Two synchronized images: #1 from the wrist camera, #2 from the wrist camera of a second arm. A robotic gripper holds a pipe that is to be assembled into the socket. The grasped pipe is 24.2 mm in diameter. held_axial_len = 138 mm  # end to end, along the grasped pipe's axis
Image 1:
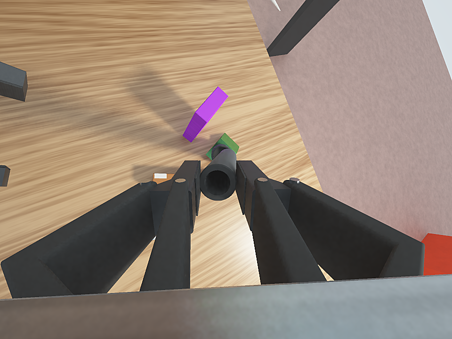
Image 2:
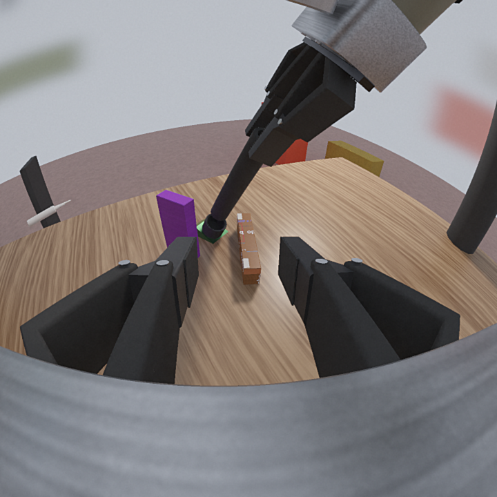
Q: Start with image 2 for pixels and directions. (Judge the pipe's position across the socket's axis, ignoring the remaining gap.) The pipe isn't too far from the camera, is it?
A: Yes, it is.
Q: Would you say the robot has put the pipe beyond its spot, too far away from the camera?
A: Yes
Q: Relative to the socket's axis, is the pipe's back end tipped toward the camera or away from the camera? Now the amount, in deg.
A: Toward, 8 deg
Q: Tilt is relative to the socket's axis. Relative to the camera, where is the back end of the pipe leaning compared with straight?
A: Toward the camera
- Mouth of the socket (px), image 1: (221, 155)
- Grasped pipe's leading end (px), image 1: (227, 157)
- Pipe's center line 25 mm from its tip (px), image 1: (226, 159)
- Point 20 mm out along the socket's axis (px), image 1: (222, 158)
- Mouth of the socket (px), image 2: (216, 221)
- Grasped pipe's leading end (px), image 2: (219, 212)
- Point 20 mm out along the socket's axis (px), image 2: (221, 212)
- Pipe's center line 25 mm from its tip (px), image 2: (225, 202)
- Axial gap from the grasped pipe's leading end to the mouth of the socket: 11.3 mm
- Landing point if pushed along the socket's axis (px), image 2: (216, 217)
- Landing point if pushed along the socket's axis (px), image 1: (226, 156)
